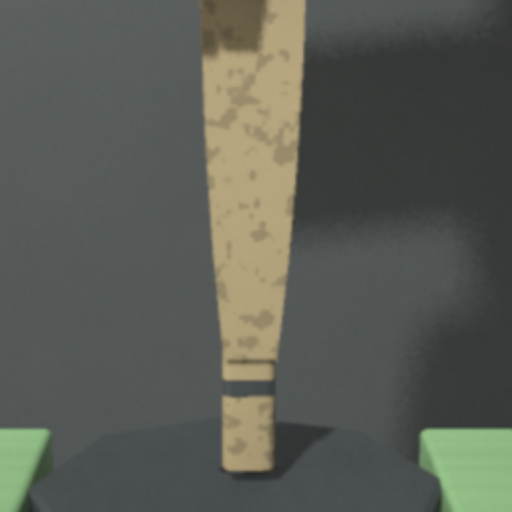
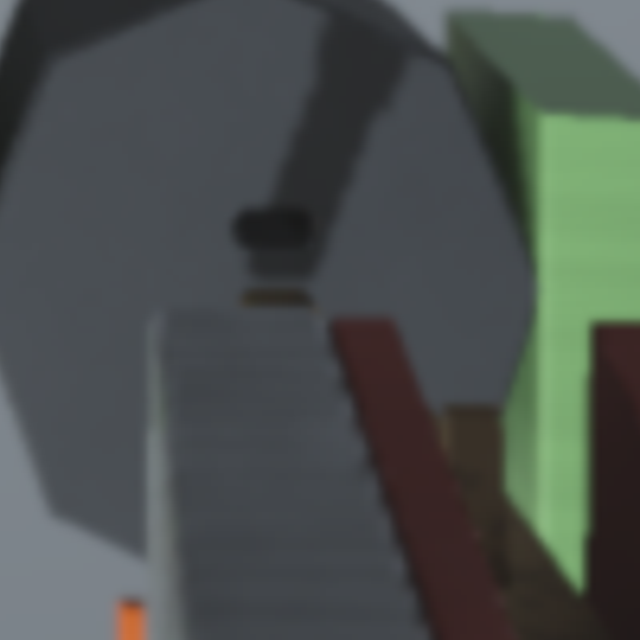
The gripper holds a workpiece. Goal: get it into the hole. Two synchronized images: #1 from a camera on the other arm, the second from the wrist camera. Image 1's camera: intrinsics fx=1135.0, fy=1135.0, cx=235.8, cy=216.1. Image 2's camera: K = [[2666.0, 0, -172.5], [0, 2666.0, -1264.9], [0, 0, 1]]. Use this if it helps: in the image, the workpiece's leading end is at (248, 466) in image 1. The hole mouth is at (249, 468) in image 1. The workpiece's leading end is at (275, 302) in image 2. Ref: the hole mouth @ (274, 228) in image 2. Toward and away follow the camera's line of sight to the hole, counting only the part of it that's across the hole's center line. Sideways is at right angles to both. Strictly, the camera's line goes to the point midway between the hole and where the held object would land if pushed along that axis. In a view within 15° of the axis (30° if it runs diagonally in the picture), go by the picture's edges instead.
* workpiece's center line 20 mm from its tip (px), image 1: (250, 170)
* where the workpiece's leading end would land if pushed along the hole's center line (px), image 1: (248, 484)

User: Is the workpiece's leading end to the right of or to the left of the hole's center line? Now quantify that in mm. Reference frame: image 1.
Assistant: left, 0.1 mm

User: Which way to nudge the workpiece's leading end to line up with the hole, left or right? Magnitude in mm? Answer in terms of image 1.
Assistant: right, 0.1 mm
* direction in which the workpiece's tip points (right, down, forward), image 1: [0.00, 0.99, 0.15]
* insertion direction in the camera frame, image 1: [0.00, 0.99, 0.15]

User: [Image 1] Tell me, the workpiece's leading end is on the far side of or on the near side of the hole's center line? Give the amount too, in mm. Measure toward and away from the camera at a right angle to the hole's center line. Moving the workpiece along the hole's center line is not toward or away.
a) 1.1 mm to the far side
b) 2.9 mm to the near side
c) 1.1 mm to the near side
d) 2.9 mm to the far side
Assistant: b

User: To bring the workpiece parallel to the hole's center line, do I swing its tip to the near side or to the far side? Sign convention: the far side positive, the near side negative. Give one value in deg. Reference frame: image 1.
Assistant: 0.0
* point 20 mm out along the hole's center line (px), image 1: (249, 183)
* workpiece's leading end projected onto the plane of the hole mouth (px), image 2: (271, 294)
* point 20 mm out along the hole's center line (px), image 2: (360, 367)

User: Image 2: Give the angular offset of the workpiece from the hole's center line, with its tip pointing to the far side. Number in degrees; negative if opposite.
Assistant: -0.2
